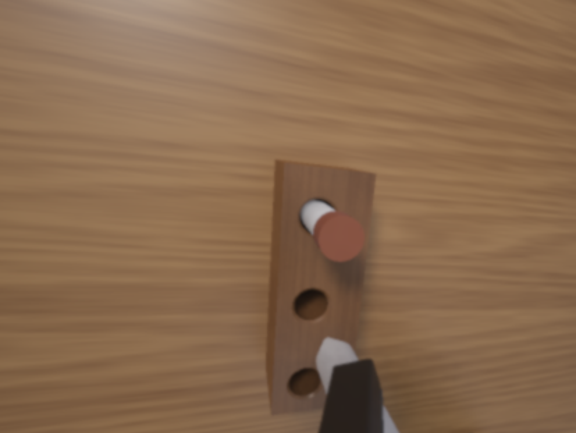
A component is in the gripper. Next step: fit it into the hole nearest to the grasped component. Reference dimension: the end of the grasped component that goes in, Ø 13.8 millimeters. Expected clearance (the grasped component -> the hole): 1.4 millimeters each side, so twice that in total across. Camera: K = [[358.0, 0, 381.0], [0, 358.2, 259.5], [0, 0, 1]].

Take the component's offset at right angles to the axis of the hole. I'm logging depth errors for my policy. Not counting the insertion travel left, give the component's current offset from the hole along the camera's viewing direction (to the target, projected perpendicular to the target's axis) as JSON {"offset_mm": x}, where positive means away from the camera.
{"offset_mm": -1.4}
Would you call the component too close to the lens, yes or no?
Yes
